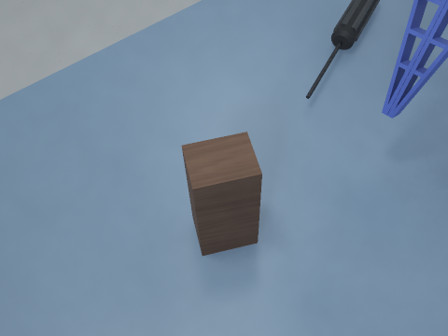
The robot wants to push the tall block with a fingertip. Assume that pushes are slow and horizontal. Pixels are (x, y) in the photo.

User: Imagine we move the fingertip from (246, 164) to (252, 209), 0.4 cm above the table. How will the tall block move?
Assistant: It slides, and turns clockwise by about 20° (seen from above).
